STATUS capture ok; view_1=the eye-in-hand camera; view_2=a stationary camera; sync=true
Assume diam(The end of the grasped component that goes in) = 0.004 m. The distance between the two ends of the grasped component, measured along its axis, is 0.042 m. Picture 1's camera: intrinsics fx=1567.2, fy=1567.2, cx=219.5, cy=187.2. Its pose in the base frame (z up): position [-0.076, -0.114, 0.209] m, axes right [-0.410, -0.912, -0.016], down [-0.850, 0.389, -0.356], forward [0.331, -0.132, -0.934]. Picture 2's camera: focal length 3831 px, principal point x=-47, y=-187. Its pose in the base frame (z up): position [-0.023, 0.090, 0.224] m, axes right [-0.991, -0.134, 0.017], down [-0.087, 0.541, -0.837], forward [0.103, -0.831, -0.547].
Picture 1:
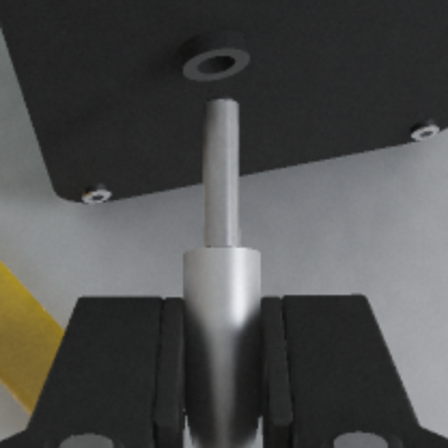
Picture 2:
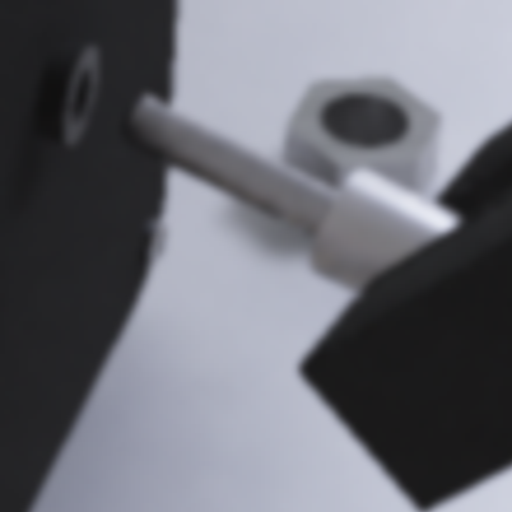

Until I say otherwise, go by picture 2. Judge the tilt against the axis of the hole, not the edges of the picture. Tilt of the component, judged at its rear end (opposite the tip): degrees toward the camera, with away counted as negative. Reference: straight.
4°

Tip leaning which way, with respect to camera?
Away from the camera.

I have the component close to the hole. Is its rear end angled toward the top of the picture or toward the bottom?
Bottom

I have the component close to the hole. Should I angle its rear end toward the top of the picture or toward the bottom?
Top

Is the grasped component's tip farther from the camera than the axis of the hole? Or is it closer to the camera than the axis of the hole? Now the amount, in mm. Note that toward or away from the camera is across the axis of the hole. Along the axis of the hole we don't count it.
farther, 0.2 mm
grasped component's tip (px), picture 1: x=220, y=99
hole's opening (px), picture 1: x=216, y=64
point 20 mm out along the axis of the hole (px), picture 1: x=251, y=225
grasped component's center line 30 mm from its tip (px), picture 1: x=222, y=361
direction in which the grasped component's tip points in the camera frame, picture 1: [-0.01, -0.97, 0.23]
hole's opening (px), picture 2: x=81, y=95
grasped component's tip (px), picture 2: x=130, y=116
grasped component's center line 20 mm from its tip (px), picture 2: x=361, y=233
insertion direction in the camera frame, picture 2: [-0.94, -0.20, 0.28]
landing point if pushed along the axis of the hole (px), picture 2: x=79, y=104
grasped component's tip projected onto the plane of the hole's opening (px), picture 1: x=213, y=67

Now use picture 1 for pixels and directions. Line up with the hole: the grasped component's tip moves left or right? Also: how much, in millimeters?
right, 0.4 mm

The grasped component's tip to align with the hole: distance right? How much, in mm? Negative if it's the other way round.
+0.4
